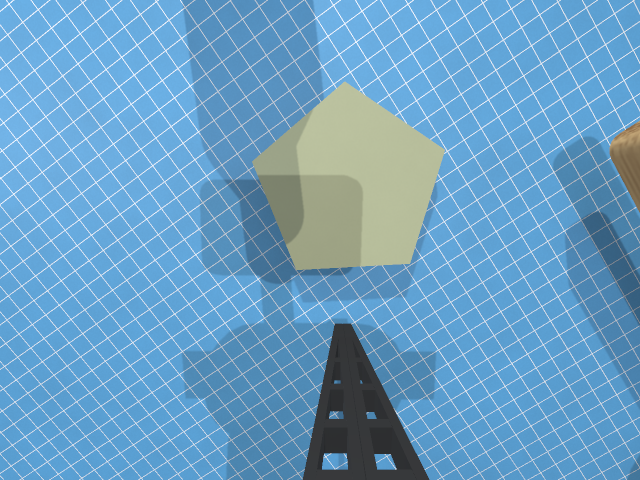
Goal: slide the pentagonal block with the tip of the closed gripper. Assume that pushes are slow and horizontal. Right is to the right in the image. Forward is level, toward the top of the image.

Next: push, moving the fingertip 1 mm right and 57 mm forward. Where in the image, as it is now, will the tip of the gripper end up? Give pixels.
(345, 211)

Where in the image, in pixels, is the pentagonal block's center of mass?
(348, 188)

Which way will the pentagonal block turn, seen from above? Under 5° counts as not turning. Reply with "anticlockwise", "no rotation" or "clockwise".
no rotation

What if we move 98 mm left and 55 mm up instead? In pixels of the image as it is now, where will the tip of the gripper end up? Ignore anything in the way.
(16, 413)
